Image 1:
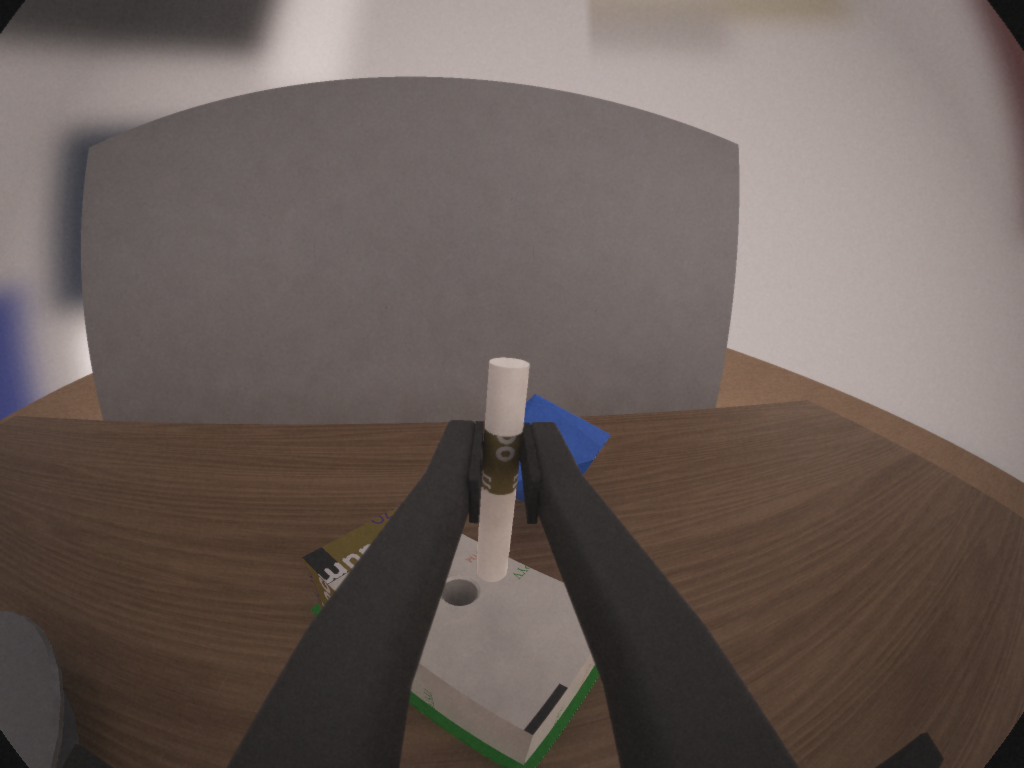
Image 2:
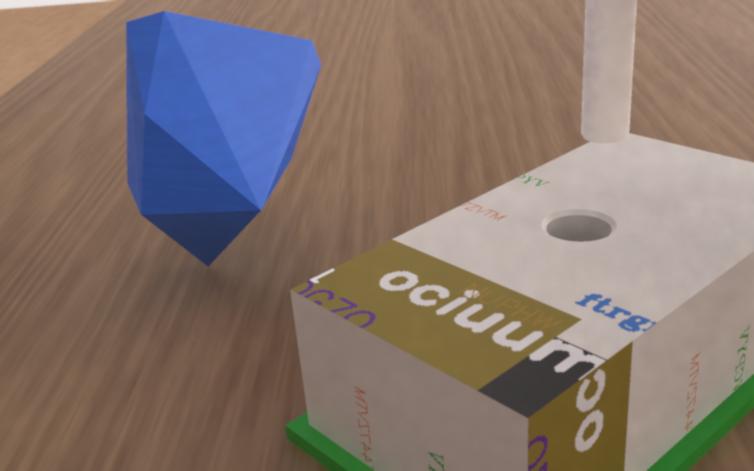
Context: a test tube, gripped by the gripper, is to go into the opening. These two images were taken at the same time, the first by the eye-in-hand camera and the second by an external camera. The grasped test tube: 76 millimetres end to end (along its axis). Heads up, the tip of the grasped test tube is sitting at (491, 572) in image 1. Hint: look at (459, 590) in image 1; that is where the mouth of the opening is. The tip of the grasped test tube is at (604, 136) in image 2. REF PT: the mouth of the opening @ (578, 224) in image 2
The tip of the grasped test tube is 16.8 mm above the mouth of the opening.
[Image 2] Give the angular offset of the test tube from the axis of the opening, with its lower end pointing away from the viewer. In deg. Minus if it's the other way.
-2.2
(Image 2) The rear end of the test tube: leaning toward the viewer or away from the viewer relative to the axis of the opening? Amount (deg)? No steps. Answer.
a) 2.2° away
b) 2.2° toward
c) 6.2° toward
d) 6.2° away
a
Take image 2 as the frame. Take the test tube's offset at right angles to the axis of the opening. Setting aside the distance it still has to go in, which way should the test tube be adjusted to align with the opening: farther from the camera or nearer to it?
Nearer
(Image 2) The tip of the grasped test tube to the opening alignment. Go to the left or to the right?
Left
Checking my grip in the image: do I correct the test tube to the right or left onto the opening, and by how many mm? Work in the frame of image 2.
Left, 5.1 mm
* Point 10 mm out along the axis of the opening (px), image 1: (458, 573)
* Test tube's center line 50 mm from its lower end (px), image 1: (502, 449)
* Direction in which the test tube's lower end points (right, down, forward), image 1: [-0.08, 0.95, 0.29]
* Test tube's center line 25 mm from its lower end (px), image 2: (609, 27)
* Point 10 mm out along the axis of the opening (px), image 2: (580, 184)
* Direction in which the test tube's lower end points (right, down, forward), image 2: [0.07, 0.91, 0.42]
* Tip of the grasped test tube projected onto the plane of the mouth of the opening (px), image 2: (601, 202)
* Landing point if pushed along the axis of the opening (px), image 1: (490, 601)
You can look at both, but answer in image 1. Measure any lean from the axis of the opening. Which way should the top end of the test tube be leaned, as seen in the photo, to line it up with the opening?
Left
